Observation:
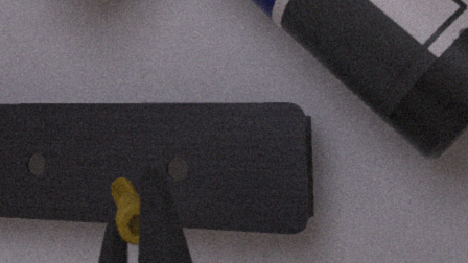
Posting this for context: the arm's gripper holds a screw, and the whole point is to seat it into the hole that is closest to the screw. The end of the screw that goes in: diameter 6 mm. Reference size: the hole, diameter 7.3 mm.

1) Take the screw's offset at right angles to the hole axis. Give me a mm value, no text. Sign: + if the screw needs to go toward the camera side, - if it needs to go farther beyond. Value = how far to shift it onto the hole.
1.8
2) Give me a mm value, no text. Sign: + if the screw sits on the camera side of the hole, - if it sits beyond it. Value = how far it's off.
-1.8
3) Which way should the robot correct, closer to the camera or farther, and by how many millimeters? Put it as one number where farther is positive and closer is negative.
-1.8 mm
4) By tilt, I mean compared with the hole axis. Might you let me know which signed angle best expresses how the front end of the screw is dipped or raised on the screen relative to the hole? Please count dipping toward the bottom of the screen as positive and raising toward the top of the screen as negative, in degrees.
-13°
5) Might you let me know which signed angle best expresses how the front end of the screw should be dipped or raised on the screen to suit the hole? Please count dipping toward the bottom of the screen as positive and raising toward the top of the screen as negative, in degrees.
+13°
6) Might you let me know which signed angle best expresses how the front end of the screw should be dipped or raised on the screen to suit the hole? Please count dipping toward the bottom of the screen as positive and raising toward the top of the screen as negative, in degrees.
+13°
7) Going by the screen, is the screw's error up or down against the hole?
The error is down on the screen.
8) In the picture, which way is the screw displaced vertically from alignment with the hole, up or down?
Down
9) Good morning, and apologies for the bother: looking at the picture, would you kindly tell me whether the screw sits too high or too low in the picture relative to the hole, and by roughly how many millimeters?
Too low, by 3.7 mm
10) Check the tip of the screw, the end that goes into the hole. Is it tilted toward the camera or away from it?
Away from it
